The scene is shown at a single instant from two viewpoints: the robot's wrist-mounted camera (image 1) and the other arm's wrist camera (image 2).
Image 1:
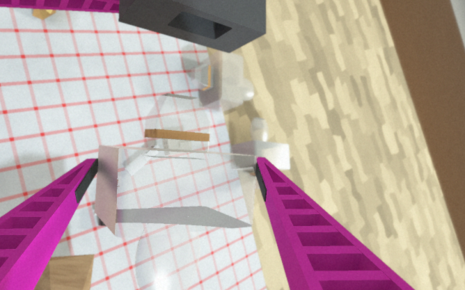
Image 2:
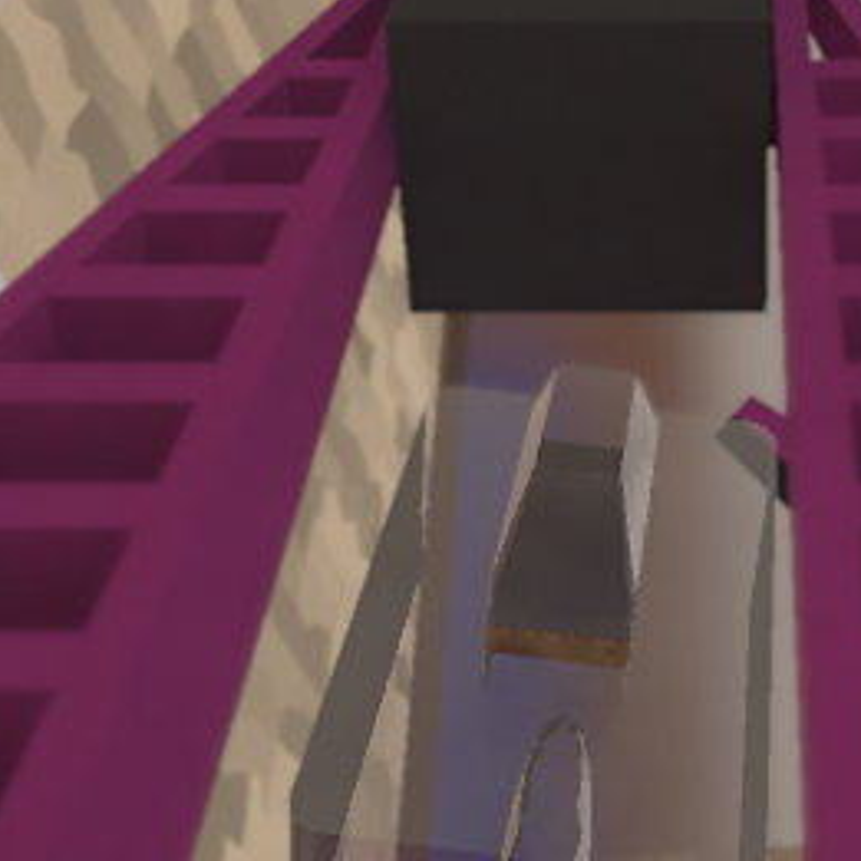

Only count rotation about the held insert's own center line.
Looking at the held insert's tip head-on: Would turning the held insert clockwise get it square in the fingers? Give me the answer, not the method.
Yes
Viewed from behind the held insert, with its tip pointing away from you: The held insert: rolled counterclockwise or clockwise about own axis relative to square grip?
Clockwise
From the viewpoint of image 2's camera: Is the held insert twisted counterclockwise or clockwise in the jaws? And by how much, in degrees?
29° counterclockwise
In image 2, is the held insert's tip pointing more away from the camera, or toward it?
Toward
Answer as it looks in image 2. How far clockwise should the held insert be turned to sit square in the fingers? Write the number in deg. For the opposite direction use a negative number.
+29
